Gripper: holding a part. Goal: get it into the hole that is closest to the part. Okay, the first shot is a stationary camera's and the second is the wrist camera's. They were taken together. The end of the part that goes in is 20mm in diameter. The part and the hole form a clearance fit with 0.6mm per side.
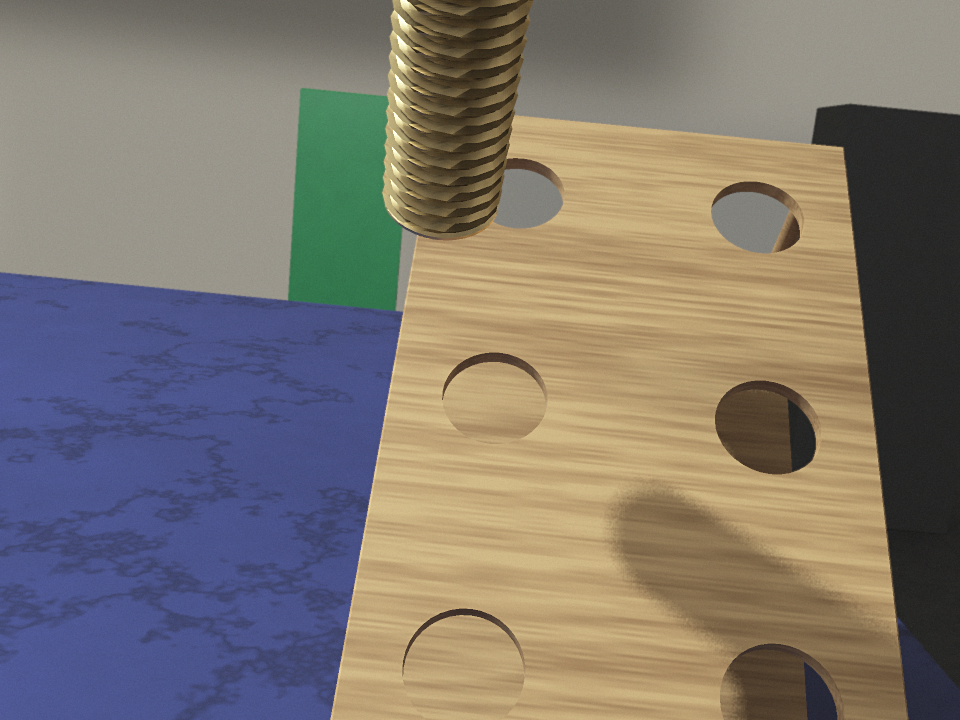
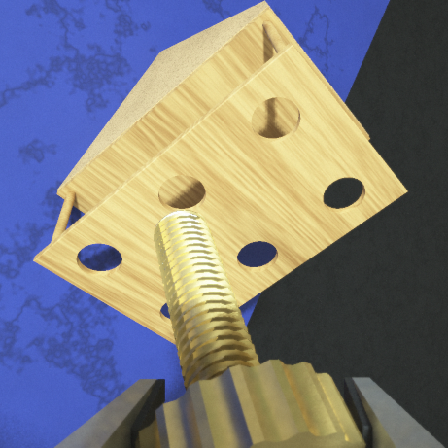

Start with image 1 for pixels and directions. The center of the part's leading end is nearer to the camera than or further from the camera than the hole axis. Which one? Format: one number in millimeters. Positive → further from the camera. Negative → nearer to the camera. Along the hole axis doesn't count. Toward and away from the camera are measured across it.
11.0
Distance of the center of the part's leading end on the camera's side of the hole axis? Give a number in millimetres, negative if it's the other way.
-11.0
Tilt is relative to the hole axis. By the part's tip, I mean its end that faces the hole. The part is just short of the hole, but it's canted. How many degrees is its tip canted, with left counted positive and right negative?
+4°
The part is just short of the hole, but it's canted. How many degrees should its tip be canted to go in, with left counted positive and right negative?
-4°
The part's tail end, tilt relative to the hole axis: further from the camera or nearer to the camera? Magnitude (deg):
further, 8°
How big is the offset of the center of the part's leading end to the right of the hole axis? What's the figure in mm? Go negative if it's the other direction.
-11.1
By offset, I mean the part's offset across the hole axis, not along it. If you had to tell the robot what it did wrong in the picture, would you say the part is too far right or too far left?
I'd say it's too far left.
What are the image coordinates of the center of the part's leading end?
[441, 203]
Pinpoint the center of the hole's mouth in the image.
[495, 397]
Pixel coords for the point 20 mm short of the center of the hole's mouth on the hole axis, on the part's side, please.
[499, 342]
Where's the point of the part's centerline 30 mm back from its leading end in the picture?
[457, 46]
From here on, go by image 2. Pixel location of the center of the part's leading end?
[181, 231]
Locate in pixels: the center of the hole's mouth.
[182, 194]
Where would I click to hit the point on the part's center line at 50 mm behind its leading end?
[212, 337]
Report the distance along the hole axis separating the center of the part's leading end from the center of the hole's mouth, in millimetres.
45.3 mm
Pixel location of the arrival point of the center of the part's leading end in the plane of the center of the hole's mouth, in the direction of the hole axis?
[179, 165]
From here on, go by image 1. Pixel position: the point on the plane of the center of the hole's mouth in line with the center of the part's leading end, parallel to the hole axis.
[442, 348]
